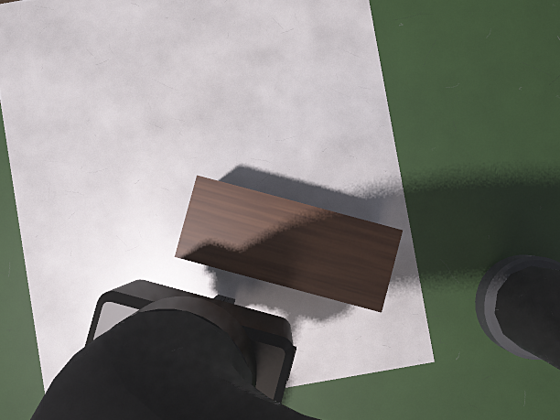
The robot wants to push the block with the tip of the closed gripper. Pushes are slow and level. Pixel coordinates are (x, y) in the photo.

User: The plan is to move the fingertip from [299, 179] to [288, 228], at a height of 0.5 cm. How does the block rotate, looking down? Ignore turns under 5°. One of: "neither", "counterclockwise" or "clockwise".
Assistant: neither
